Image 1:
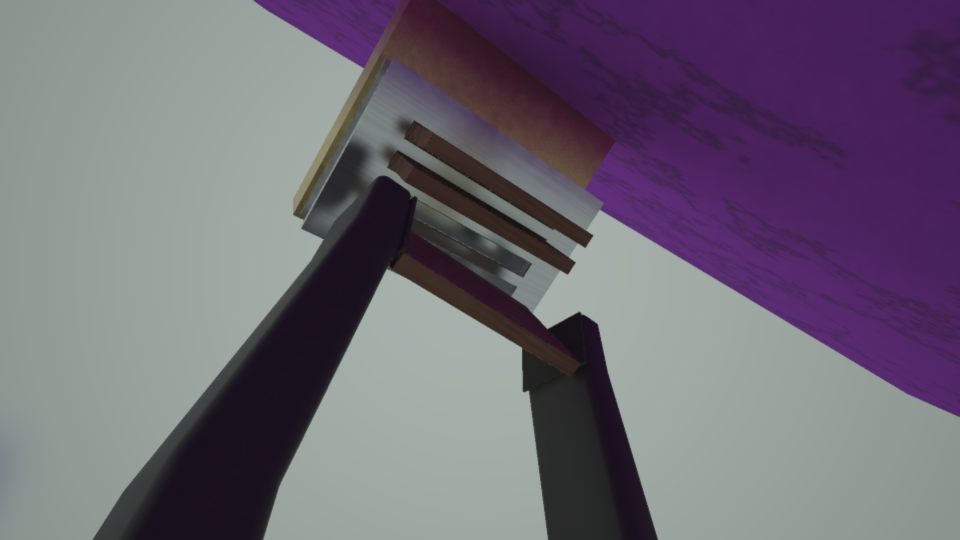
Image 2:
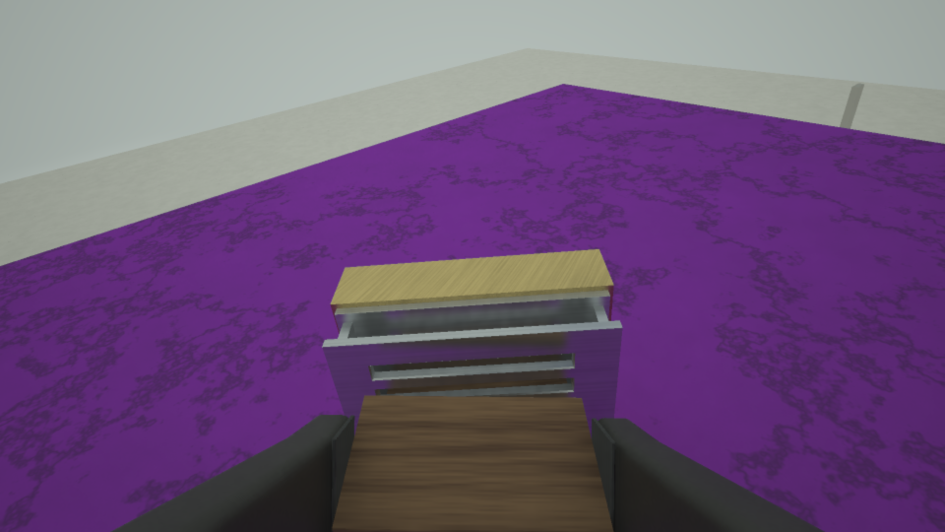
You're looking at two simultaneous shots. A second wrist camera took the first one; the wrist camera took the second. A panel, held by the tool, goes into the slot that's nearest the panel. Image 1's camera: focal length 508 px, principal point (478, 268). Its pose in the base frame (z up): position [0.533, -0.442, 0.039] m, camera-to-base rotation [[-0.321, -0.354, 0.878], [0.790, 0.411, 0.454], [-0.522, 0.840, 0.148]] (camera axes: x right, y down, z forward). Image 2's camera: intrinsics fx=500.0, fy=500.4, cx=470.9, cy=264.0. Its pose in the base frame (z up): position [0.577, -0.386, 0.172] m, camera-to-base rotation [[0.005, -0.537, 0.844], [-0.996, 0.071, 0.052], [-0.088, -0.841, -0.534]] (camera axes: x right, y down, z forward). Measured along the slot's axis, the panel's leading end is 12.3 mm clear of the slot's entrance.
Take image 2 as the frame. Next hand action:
Twist the panel 5.7° anticlockwise, as seen from its back end. Shift the panel 0.5 mm to the left and 1.2 mm nearer to the camera. Then slide it straight in.
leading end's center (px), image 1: (453, 267)
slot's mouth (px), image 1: (442, 258)
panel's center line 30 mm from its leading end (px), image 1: (486, 308)
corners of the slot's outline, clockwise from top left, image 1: (365, 208), (515, 287), (508, 299), (356, 223)
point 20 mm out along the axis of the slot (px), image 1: (460, 280)
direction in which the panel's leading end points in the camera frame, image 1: [-0.32, -0.35, 0.88]
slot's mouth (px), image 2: (471, 367)
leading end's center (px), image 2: (473, 402)
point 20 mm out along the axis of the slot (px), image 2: (470, 421)
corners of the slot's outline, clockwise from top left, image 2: (369, 366), (573, 354), (573, 367), (373, 379)
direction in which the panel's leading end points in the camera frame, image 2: [0.01, -0.54, 0.84]
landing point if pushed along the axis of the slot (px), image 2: (473, 370)
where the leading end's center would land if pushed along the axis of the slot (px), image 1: (443, 254)
